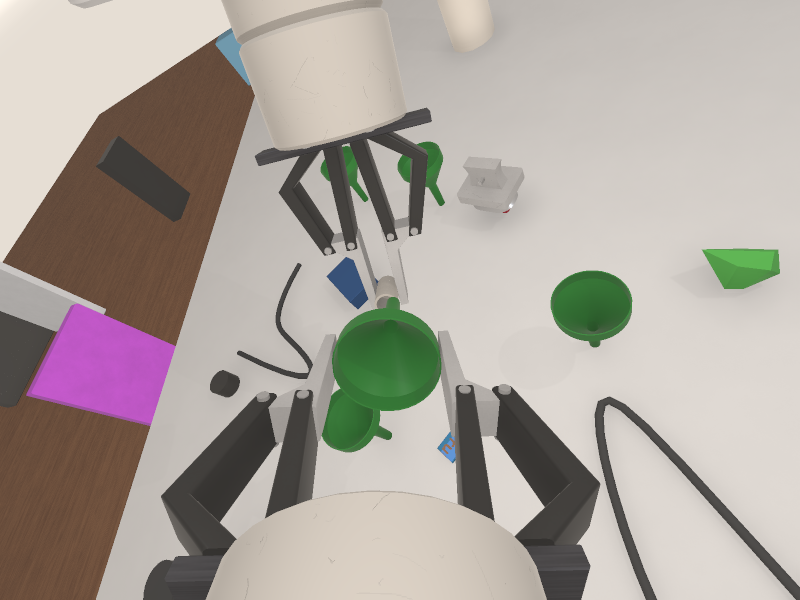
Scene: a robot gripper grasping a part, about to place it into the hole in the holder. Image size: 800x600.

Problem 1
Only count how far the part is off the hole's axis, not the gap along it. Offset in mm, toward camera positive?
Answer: 1.9 mm
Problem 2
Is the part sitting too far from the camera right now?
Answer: No
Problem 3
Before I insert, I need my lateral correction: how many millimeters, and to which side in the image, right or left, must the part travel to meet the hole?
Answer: 4.4 mm, left
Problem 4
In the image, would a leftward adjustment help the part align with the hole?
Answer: Yes
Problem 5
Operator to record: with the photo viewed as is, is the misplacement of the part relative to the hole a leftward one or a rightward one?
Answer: Rightward
